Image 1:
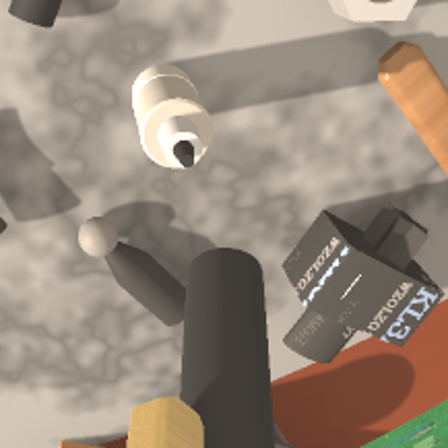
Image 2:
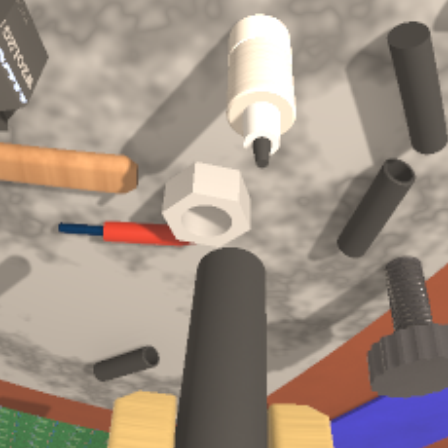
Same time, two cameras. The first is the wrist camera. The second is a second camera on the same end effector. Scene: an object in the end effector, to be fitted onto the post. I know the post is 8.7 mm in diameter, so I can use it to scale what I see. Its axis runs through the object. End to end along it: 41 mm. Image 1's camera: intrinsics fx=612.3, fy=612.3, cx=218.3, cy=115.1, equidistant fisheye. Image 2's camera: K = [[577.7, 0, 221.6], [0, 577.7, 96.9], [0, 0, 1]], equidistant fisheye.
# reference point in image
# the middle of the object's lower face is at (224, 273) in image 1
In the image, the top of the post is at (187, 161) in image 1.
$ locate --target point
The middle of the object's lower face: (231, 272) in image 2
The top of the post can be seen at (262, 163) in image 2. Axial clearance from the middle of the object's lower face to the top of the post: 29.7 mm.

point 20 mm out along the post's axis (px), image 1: (205, 207)
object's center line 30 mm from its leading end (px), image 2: (222, 417)
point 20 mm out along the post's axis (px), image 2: (263, 241)
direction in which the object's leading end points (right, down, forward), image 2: [0.05, -0.39, 0.92]
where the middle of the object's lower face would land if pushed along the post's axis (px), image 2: (235, 150)
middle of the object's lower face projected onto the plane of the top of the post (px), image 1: (194, 192)
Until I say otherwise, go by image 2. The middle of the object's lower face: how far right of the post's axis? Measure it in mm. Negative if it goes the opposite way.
-5.6
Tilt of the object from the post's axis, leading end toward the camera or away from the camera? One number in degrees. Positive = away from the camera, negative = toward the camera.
16.2
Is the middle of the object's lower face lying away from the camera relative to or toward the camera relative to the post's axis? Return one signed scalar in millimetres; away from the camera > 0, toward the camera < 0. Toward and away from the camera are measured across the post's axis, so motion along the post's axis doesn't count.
-4.0
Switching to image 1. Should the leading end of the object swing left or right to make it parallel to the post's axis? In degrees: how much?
left, 14.0°
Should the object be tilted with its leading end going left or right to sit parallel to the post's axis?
left
